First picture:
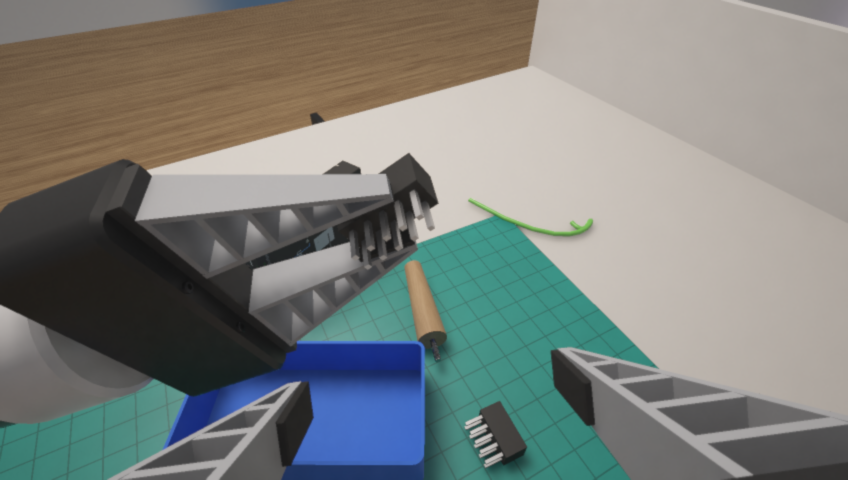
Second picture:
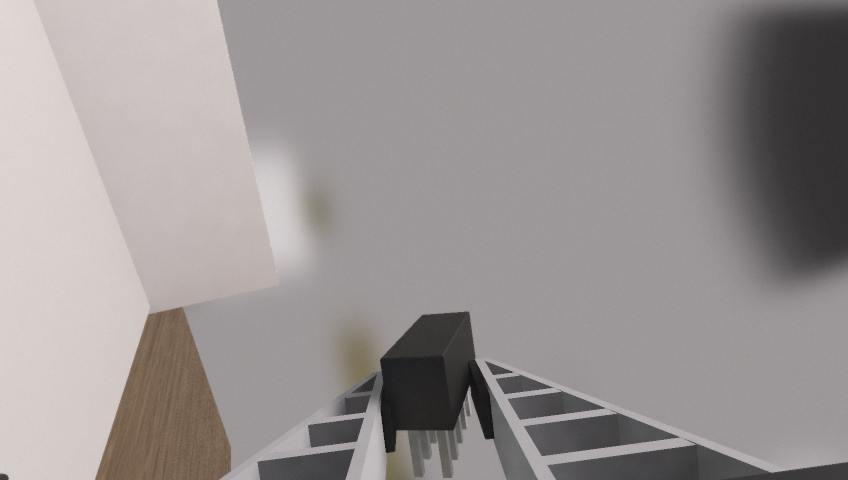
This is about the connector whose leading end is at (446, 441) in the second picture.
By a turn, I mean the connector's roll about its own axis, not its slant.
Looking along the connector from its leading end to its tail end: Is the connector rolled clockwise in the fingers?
no

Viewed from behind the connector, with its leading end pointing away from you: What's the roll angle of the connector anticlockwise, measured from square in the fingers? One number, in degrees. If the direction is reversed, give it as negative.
-16.9

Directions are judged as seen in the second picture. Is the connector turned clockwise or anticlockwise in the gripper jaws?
clockwise
